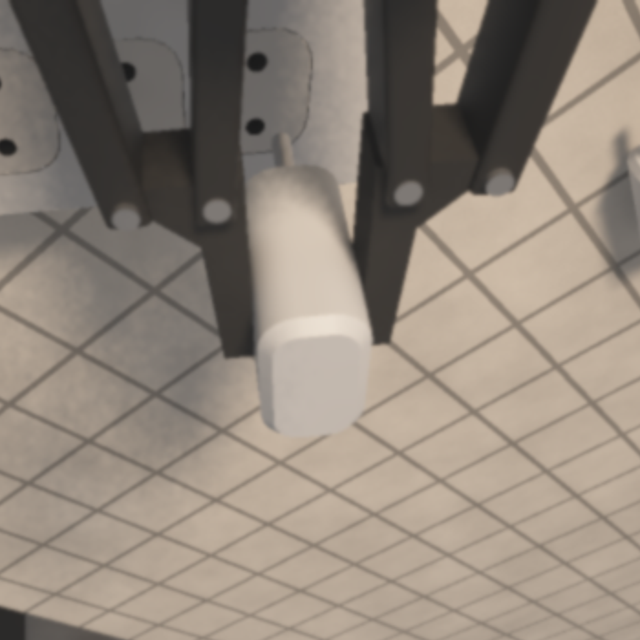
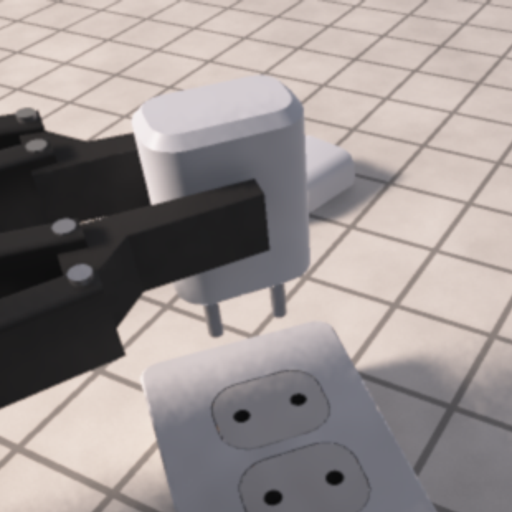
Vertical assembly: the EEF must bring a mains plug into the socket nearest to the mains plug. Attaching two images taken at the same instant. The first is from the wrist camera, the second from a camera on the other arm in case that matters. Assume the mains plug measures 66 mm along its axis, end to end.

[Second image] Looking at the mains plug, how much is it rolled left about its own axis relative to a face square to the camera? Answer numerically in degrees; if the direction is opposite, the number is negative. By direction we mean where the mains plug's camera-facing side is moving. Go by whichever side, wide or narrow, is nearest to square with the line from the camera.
-14
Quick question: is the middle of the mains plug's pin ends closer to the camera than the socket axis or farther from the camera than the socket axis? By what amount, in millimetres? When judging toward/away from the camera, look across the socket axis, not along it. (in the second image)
0.3 mm closer
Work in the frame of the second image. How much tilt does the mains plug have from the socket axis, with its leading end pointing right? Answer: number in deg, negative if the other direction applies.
-1
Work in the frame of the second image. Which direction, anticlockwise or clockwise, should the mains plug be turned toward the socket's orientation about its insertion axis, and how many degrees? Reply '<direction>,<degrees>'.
clockwise,4
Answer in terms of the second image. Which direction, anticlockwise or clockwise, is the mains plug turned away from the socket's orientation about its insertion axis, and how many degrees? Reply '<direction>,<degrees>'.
anticlockwise,4
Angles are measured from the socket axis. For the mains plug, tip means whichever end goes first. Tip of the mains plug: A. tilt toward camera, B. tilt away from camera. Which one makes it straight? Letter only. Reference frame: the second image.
A
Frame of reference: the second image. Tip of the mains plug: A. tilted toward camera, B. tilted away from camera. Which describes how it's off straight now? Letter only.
B
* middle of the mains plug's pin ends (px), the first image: (280, 173)
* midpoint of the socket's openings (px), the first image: (256, 95)
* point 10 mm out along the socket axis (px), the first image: (262, 117)
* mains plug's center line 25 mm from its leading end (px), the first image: (292, 244)
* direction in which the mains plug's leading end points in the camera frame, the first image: [-0.07, -0.81, 0.58]
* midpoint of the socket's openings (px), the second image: (270, 407)
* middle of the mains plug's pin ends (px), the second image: (248, 323)
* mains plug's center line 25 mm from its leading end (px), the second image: (238, 254)
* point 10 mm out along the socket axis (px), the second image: (267, 386)
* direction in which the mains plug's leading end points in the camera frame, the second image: [0.00, 0.63, 0.78]
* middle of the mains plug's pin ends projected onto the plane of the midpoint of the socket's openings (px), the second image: (262, 409)
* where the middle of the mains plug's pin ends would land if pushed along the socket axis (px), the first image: (256, 86)
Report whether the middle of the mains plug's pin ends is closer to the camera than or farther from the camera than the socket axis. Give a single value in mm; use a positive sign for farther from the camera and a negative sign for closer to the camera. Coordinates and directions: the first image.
-2.6
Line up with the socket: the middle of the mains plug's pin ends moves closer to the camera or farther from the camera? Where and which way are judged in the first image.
farther
